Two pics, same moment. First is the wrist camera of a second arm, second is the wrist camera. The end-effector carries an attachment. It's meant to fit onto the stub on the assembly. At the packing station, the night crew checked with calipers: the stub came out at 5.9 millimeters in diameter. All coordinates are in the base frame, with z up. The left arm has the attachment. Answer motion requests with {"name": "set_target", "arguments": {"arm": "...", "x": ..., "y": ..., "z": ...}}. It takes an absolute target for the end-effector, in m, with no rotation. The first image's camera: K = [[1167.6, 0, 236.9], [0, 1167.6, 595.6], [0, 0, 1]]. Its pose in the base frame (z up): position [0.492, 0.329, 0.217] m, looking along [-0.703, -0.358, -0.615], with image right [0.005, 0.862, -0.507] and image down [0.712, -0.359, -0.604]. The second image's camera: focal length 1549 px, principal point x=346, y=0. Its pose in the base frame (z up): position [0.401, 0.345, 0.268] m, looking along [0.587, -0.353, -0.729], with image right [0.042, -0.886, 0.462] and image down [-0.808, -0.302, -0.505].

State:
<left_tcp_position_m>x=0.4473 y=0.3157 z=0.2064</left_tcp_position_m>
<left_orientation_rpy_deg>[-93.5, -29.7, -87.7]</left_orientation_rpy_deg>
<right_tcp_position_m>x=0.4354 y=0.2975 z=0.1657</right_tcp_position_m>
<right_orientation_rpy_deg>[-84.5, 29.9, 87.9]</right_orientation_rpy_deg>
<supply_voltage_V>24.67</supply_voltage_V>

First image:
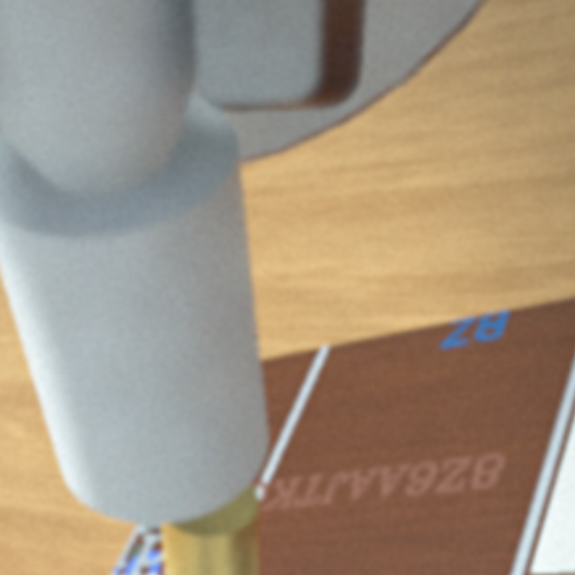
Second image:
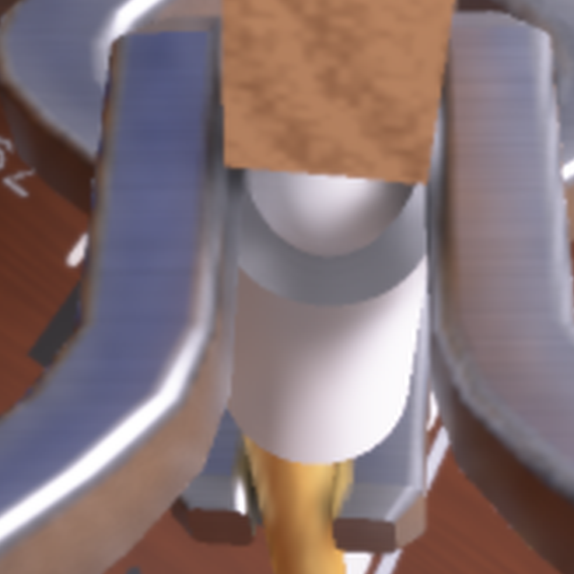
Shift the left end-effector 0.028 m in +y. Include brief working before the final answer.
Now at x=0.4473 y=0.3157 z=0.2064
Move by x=0.0000 y=0.0280 z=0.0000
x: 0.4473 + 0.0000 = 0.4473
y: 0.3157 + 0.0280 = 0.3437
z: 0.2064 + 0.0000 = 0.2064
Final answer: {"name": "set_target", "arguments": {"arm": "left", "x": 0.4473, "y": 0.3437, "z": 0.2064}}
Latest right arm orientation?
[-84.5, 29.9, 87.9]
